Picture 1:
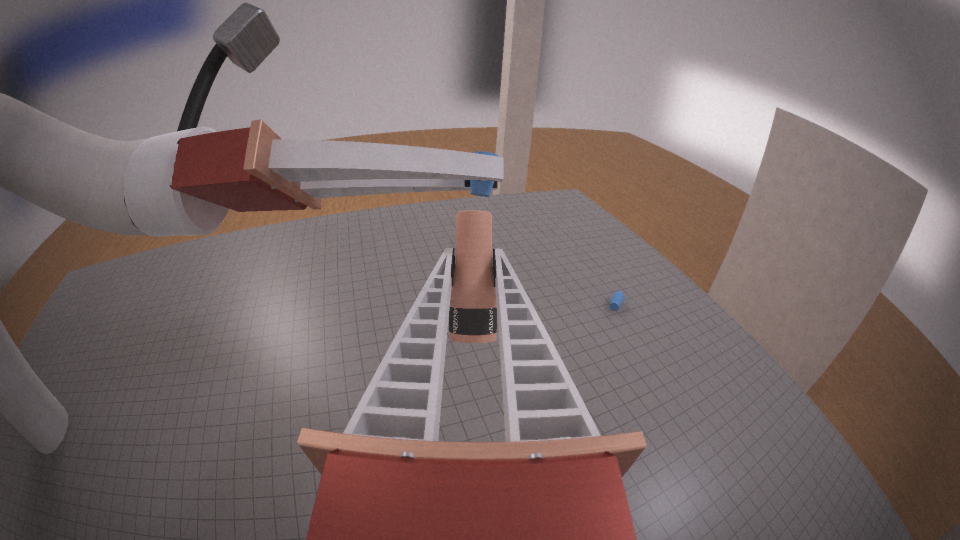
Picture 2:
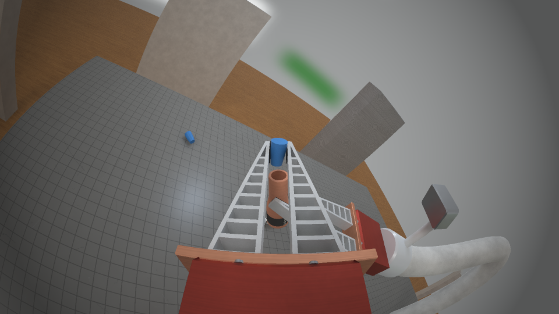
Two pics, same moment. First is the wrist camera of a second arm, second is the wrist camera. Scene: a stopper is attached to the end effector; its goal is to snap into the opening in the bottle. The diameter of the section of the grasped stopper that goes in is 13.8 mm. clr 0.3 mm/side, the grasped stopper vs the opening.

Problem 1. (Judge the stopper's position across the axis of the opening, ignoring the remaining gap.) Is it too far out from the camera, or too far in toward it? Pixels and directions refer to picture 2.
Too far out from the camera, 3.3 mm.
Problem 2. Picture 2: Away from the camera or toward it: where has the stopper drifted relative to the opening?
Away from it
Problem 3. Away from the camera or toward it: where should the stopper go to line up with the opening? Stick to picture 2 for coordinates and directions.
Toward it
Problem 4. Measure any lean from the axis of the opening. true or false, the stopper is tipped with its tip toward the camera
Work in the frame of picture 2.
true
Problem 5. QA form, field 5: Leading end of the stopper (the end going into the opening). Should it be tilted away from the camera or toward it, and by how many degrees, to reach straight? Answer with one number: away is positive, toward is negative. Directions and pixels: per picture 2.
6°
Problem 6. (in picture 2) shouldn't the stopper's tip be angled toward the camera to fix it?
no
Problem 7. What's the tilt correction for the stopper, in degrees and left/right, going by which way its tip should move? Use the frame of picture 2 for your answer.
6° right
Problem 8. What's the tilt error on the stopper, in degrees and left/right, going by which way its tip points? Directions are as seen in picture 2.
6° left
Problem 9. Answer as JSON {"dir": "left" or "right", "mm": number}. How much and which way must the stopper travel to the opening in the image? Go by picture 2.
{"dir": "right", "mm": 2.4}
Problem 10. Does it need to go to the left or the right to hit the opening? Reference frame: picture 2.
right
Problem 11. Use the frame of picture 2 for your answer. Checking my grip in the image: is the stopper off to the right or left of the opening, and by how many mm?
Left, 2.4 mm
